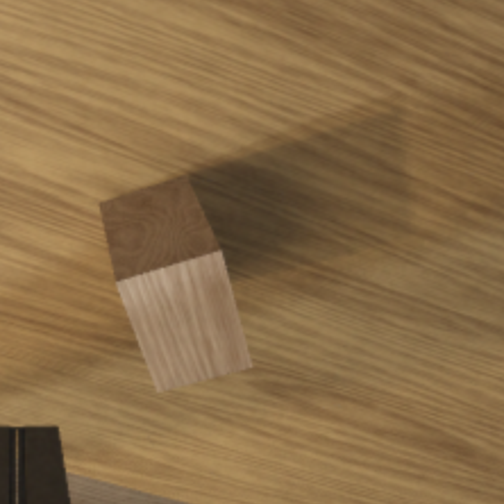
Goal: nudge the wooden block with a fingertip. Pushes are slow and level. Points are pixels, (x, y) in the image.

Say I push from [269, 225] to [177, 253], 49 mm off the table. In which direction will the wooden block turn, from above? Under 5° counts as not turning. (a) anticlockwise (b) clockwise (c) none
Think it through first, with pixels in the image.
In the image, it goes mostly left.
The center of mass is at [171, 281]. Projected to the push's height, it's at [181, 311].
The push's line passes above the center of mass.
Pushing left, above the center of mass, turns it counterclockwise.
Answer: a
